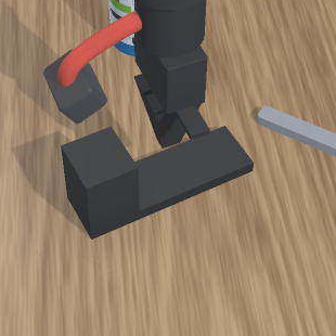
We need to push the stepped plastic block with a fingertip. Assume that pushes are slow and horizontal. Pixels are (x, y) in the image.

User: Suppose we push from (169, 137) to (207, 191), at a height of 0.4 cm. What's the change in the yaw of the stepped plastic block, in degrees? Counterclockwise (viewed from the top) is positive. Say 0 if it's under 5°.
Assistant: -38

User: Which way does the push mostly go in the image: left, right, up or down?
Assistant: down
